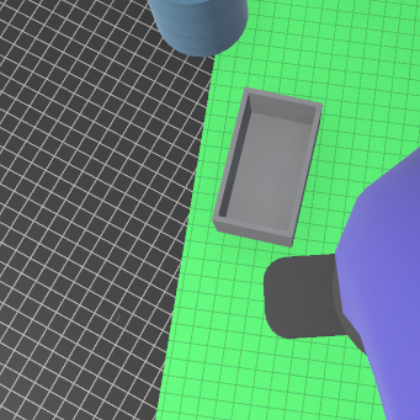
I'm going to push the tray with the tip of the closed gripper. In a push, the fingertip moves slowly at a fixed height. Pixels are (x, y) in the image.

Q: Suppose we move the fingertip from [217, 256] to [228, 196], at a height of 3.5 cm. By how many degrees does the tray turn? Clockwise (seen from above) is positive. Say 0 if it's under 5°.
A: 10
